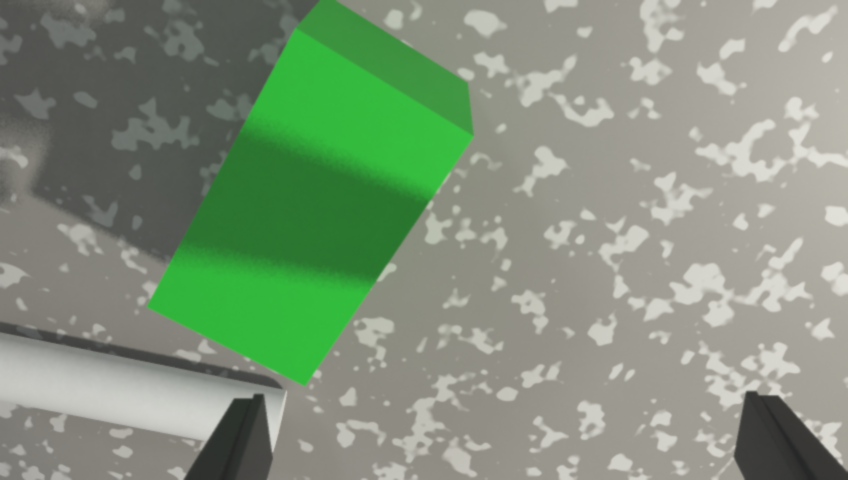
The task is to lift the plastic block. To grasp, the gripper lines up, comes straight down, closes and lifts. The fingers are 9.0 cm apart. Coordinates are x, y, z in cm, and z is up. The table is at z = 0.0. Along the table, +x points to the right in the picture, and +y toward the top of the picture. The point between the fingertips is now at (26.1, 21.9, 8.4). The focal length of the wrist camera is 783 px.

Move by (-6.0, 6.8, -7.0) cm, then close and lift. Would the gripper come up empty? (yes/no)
yes

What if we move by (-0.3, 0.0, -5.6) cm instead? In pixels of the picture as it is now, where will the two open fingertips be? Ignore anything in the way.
(302, 285) and (654, 282)

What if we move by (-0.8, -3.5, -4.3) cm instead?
(281, 427) and (625, 425)

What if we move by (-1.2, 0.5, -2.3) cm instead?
(234, 337) and (651, 334)

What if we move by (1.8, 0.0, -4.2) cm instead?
(378, 314) and (754, 310)

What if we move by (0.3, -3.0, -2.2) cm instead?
(309, 465) and (694, 464)

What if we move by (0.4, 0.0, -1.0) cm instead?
(296, 394) and (740, 392)

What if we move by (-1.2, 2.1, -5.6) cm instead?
(257, 211) and (625, 206)
